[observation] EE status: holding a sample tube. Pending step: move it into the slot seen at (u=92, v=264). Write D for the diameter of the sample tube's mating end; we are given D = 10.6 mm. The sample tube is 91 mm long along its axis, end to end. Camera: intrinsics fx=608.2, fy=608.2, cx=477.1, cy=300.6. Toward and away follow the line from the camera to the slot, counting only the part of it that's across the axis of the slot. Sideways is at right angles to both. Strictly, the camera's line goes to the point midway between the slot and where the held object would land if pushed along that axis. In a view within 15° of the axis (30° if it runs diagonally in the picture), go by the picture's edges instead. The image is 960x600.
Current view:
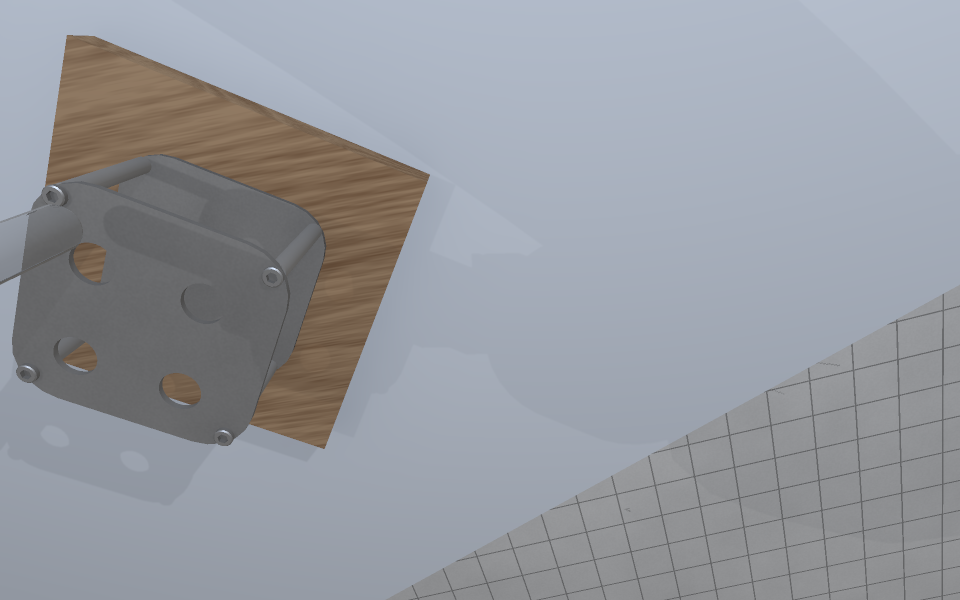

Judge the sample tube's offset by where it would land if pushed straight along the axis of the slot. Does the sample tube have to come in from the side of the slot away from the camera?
No
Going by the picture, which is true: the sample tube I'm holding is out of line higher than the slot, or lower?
higher
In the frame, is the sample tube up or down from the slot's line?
It's up from the line in the frame.
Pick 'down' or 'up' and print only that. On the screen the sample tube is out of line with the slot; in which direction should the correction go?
down
